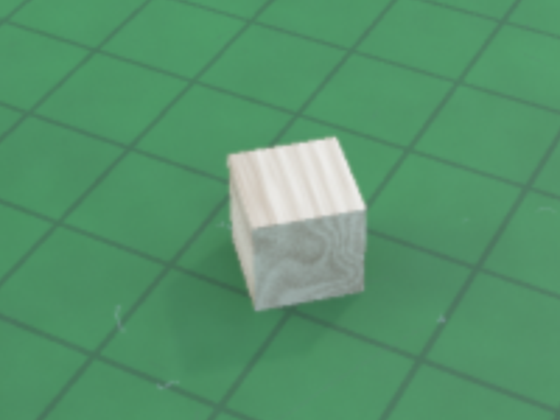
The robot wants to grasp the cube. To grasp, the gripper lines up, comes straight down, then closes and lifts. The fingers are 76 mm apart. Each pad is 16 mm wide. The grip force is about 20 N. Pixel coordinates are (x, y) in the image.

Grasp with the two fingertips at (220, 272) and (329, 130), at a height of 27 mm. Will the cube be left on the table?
No
